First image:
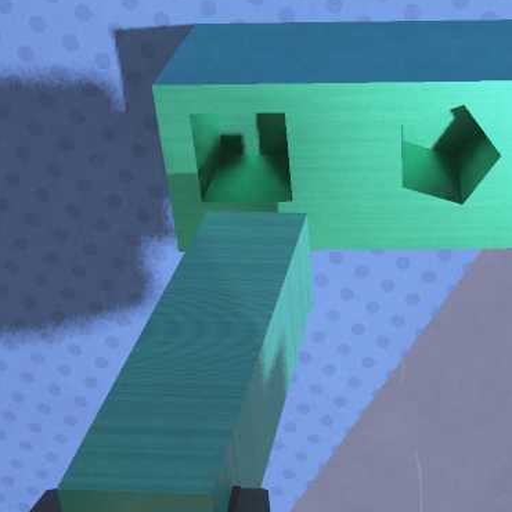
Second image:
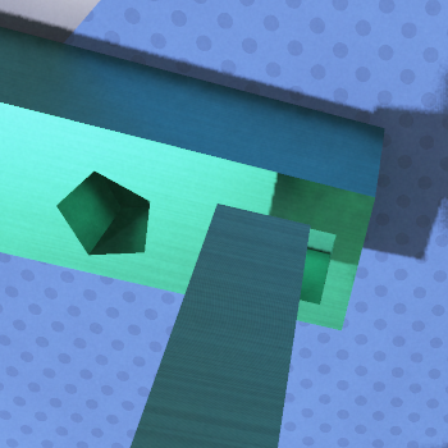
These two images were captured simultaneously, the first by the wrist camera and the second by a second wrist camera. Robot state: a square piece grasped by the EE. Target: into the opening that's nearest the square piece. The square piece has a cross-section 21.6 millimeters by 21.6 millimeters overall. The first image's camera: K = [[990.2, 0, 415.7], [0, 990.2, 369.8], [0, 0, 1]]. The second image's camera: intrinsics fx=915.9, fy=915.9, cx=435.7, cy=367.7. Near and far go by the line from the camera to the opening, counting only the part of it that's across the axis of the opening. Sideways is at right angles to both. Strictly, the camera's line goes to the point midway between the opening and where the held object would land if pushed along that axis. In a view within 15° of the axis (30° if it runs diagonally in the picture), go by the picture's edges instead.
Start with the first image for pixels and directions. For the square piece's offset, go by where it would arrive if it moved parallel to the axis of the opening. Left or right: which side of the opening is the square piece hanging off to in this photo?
right
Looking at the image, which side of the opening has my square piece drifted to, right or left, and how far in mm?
Right, 11.0 mm
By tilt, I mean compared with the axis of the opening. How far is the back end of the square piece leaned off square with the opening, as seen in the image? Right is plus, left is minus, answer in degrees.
-3°
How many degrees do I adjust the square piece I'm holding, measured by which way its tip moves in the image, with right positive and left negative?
-3°
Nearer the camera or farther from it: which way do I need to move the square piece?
Nearer the camera.
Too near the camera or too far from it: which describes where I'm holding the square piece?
Too far from it.
